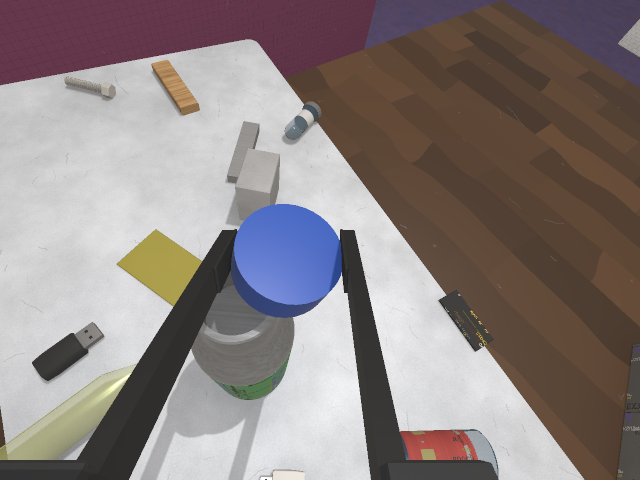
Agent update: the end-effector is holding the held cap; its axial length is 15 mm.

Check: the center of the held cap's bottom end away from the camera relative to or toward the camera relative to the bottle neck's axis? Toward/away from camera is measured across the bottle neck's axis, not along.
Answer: Away
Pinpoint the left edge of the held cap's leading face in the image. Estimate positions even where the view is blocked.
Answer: (230, 269)
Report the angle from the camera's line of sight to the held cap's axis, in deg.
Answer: 26°
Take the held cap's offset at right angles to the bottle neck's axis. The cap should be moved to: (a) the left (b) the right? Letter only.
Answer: a
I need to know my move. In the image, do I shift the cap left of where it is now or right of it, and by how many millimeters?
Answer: Left of it, 17.2 mm
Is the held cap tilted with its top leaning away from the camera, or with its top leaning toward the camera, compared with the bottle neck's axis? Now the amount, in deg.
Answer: Toward, 2°
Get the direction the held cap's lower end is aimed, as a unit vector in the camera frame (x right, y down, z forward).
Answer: [-0.30, 0.47, 0.83]
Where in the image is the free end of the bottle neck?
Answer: (235, 298)
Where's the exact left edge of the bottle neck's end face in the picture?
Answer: (190, 302)
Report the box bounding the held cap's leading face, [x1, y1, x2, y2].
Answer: [230, 225, 329, 318]
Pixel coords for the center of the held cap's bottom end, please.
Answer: (282, 268)
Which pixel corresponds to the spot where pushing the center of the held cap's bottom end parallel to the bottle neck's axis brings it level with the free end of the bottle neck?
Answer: (281, 273)
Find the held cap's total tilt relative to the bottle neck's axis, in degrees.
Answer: 10°
